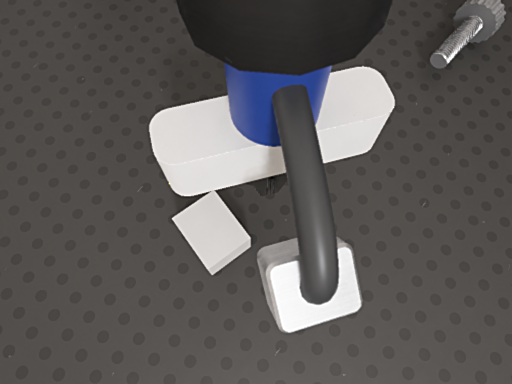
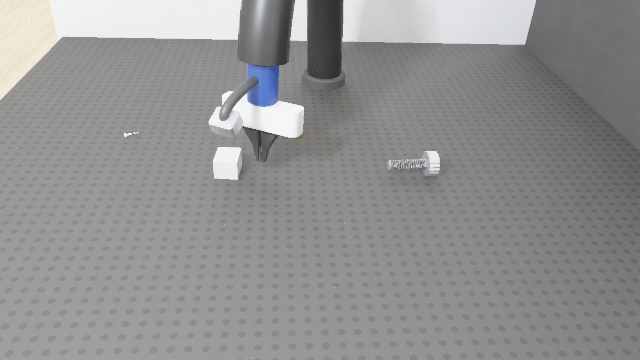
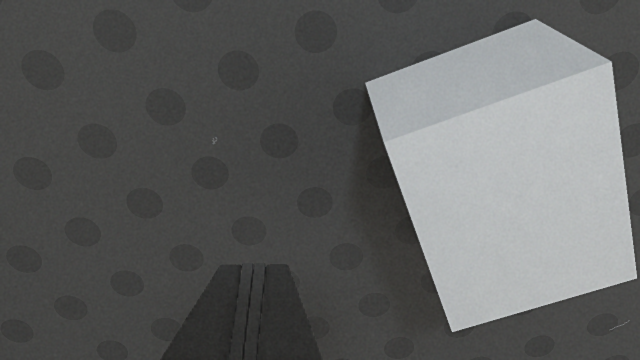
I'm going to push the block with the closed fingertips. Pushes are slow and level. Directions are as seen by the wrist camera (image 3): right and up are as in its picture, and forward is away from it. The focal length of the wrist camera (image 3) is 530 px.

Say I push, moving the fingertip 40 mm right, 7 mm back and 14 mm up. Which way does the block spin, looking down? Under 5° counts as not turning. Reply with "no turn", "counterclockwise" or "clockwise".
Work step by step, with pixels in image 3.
The push goes from (254, 274) to (466, 205).
In image 3, it goes mostly right.
The center of mass is at (493, 175). Projected to the push's height, it's at (505, 192).
The push's line passes through the center of mass.
Pushing right, through the center of mass, slides it with almost no turn.
Answer: no turn
